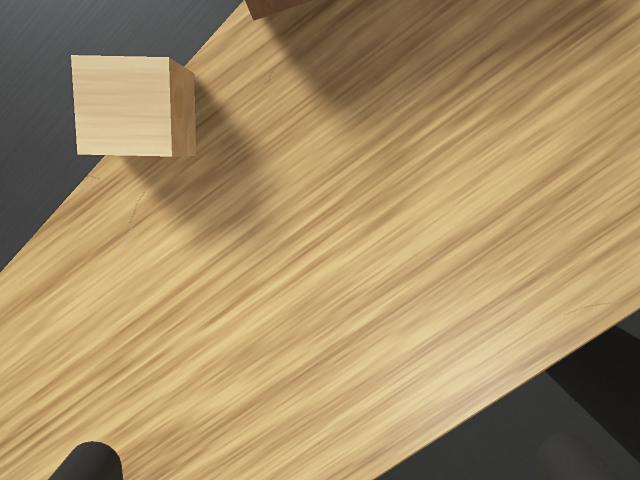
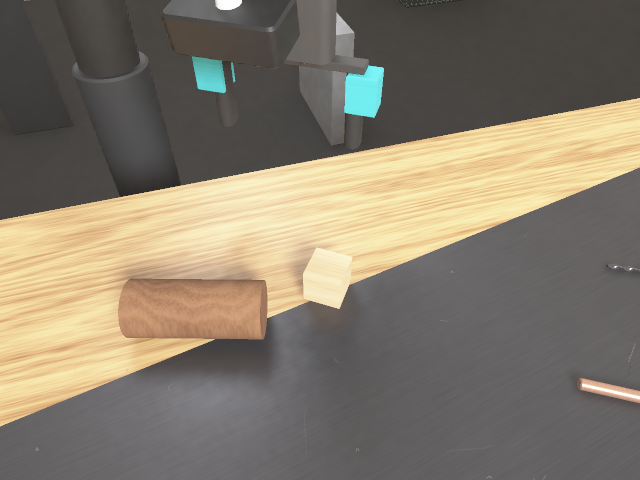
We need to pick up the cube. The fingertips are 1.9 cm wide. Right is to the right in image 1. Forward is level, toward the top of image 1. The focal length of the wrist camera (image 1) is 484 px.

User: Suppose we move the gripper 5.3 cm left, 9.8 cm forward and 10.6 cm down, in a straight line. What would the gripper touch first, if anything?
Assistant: The table

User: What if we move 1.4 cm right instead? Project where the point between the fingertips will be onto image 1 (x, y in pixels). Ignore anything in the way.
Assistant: (392, 471)

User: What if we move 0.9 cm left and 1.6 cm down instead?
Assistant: (292, 430)
